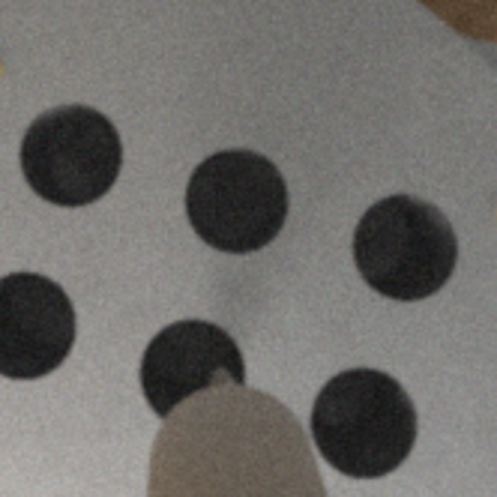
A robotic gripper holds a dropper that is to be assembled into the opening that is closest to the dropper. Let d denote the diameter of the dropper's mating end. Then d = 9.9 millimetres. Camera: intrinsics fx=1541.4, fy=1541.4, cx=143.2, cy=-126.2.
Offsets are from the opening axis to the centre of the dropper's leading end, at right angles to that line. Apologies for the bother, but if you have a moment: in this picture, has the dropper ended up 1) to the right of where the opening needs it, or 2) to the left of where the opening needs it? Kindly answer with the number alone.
1
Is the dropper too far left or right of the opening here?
right
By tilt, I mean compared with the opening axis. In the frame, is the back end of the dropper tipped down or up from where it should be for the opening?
down
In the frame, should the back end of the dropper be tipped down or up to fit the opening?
up
